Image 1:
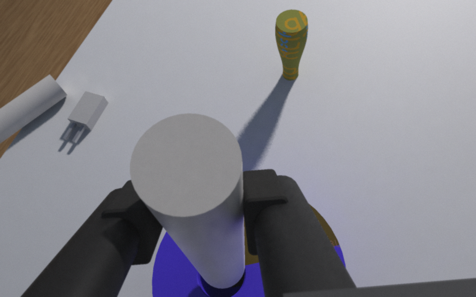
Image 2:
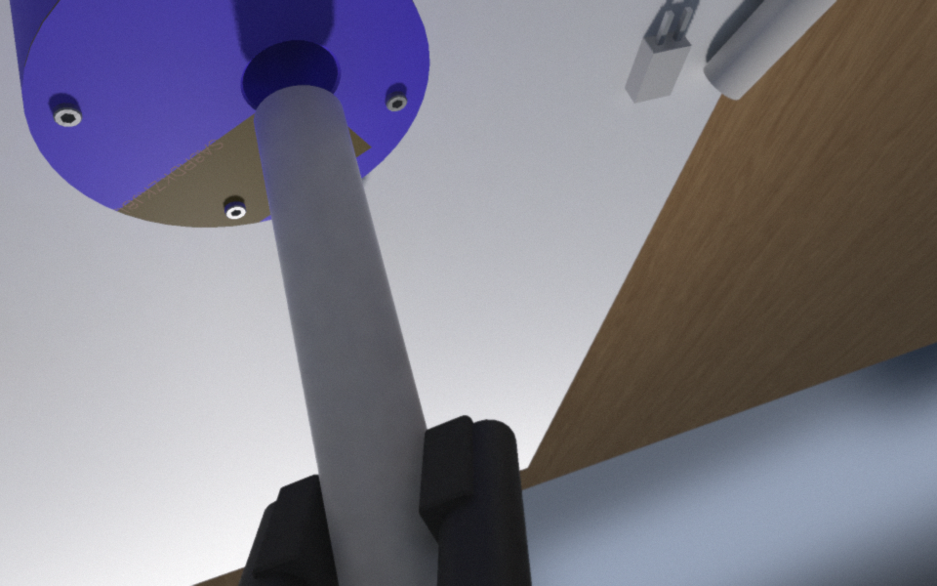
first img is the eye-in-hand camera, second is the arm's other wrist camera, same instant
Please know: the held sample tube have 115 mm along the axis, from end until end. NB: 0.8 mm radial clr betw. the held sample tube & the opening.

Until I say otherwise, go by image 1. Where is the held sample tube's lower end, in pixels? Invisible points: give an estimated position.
(222, 264)

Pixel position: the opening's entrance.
(221, 274)

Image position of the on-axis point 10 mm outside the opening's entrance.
(217, 270)

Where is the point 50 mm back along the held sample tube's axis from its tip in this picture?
(213, 240)

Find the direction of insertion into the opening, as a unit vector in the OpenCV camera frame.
[0.11, 0.46, 0.88]

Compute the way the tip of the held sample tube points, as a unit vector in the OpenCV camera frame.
[0.03, 0.43, 0.90]

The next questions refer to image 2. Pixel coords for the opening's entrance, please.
(291, 80)

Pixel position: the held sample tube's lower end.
(298, 115)

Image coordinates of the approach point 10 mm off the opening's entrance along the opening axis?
(303, 112)

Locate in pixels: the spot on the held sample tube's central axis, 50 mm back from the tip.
(340, 303)

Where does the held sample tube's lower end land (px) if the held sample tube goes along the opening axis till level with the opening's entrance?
(290, 91)

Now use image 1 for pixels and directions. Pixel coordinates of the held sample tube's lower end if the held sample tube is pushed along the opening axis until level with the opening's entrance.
(224, 268)

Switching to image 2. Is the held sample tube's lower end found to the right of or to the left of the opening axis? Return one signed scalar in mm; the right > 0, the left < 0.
-1.2

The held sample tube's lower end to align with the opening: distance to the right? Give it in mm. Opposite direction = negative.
+1.2

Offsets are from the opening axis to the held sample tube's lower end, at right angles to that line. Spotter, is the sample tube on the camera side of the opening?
No

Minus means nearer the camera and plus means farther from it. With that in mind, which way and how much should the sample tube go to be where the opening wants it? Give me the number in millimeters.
-2.9 mm

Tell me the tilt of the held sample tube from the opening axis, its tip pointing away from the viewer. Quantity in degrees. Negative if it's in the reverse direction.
+1

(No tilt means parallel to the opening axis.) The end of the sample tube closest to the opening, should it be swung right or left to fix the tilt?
It should be swung left.

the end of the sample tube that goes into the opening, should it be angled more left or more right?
left
